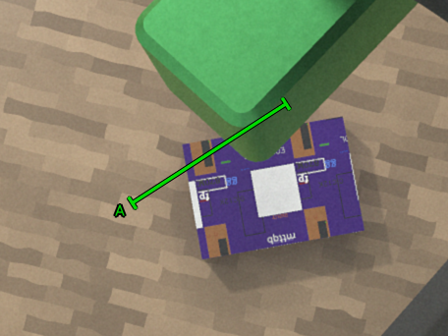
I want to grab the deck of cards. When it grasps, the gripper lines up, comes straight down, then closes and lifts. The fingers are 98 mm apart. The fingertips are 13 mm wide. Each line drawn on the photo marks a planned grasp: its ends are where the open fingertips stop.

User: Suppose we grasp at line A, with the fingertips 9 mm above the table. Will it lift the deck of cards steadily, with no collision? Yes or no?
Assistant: No
